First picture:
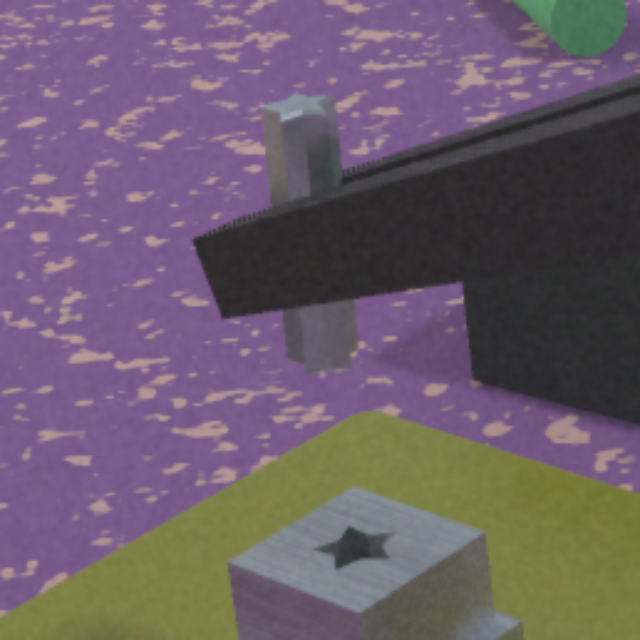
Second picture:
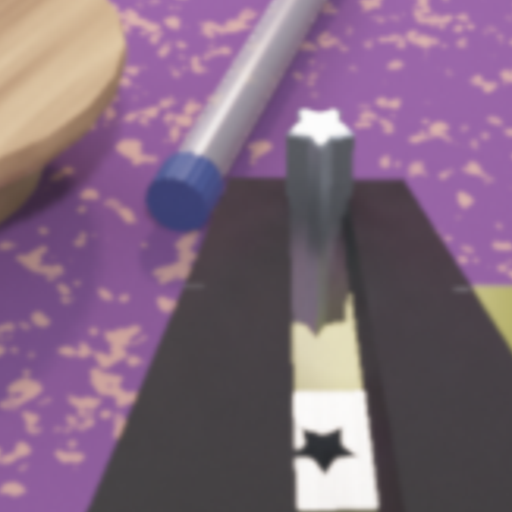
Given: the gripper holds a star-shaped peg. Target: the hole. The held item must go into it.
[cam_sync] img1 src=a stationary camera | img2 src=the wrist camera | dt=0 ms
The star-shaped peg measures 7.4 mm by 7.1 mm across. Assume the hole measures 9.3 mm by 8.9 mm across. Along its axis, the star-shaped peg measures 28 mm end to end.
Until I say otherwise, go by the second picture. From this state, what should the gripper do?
Swing the star-shaped peg's back end 3 degrees away from the viewer, pivoting on its lower end. Shift the star-shaped peg 0.001 m to the right and 0.001 m away from the viewer. Then guide it straight in.
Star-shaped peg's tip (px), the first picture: [325, 362]
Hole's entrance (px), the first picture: [356, 547]
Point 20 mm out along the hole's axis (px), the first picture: [334, 374]
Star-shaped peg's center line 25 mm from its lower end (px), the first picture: [302, 135]
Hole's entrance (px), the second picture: [323, 448]
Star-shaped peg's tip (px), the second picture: [315, 317]
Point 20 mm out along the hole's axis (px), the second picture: [326, 328]
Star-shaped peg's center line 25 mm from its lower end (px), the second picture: [319, 150]
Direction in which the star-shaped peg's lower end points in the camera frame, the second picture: [0.00, 0.82, 0.57]
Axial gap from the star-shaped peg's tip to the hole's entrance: 0.022 m
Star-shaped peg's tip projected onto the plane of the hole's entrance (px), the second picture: [312, 451]
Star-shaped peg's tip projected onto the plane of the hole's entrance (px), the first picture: [350, 554]
